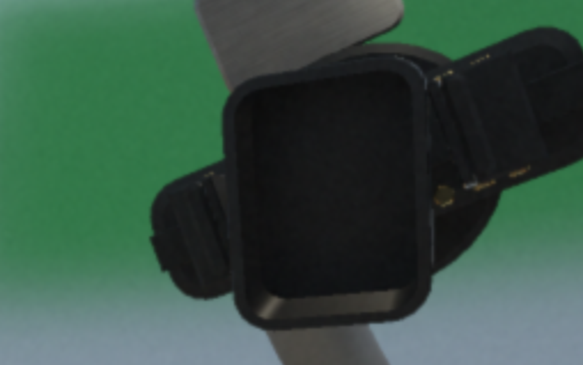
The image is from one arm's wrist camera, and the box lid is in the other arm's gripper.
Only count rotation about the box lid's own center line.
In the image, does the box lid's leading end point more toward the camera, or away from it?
Toward
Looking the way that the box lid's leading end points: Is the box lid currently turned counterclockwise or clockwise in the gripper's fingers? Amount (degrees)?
Counterclockwise, 16.3°
